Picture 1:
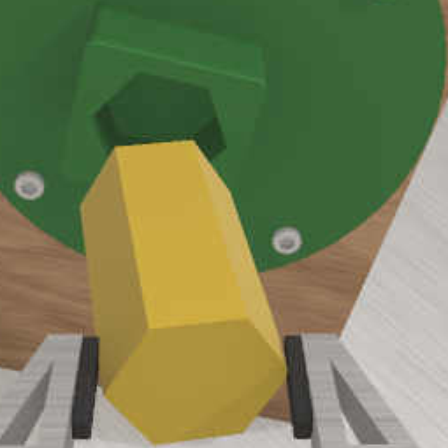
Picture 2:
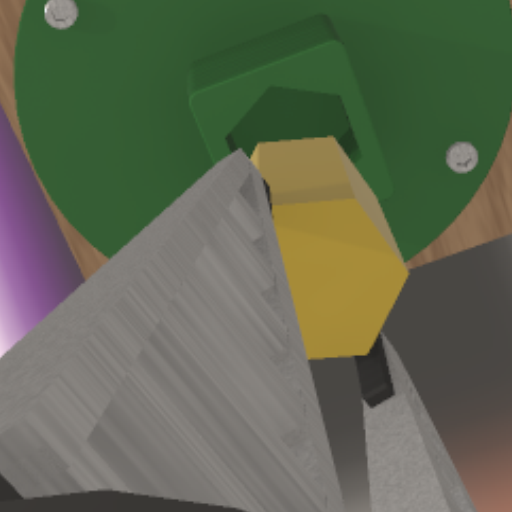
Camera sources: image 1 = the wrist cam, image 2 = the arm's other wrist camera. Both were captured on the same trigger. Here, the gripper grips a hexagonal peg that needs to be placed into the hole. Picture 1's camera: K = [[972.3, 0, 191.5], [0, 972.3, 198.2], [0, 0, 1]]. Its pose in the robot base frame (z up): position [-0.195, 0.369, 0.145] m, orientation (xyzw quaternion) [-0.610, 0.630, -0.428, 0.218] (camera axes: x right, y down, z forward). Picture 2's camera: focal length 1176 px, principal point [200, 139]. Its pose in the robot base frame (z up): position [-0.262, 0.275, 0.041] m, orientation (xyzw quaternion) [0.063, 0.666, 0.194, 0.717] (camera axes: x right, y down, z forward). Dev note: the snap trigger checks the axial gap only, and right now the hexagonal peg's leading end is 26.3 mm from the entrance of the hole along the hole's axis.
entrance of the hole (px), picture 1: [159, 132]
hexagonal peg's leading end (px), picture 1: [155, 198]
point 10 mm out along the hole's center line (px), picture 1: [157, 158]
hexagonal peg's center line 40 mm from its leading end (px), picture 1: [192, 358]
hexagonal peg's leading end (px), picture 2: [300, 202]
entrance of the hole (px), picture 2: [294, 147]
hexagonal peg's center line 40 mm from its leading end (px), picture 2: [312, 270]
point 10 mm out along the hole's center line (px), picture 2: [299, 165]
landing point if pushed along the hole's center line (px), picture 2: [286, 150]
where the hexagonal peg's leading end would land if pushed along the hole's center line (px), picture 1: [161, 125]

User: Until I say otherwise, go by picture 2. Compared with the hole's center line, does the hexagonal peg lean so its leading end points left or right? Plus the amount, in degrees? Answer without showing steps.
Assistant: right, 1.2°

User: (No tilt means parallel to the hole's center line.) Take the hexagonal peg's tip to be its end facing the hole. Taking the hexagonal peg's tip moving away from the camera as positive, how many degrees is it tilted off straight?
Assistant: 10.1°

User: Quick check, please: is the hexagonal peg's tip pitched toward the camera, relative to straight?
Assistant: No

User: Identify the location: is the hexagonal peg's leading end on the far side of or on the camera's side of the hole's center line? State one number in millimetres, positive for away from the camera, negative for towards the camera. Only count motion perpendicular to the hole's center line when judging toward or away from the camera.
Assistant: 0.2

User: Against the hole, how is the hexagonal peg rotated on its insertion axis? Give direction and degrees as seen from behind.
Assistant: Anticlockwise 14.5°

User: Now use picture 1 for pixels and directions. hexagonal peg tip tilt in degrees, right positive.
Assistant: -10.1

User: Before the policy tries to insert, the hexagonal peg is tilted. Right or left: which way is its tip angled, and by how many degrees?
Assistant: Left, 10.1 degrees
